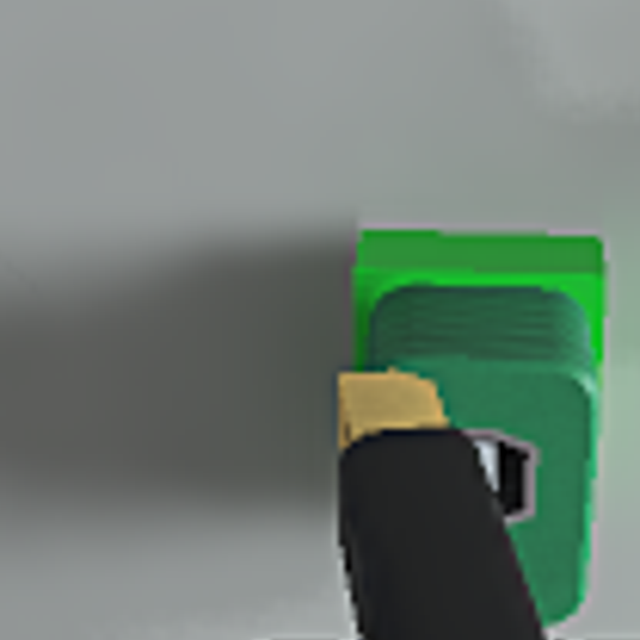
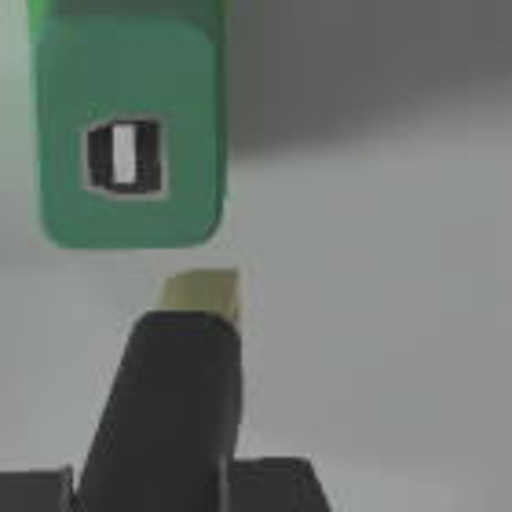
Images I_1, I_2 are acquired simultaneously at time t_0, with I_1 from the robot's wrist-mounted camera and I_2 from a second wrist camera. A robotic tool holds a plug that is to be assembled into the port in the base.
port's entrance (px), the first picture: (481, 480)
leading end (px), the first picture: (386, 416)
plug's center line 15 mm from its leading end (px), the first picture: (414, 519)
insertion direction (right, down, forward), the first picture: [0.00, -0.24, 0.97]
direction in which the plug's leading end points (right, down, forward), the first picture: [-0.17, -0.25, 0.95]
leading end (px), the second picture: (204, 303)
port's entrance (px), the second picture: (124, 157)
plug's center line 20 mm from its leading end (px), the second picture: (175, 416)
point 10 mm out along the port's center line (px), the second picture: (122, 197)
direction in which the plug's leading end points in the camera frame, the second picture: [0.17, -0.23, 0.96]
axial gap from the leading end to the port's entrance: 10.5 mm
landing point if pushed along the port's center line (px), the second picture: (200, 254)
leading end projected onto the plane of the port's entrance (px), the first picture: (390, 355)

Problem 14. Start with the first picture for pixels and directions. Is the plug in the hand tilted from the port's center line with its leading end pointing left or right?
left

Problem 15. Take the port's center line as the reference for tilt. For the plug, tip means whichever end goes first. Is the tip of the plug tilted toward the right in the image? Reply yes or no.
no

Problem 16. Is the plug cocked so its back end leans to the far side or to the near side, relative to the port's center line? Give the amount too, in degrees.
1° to the far side

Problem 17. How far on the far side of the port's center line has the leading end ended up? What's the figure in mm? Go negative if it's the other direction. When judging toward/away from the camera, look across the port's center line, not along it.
-11.5

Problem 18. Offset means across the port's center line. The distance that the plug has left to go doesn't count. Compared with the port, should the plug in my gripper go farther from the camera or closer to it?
It should go farther from the camera.
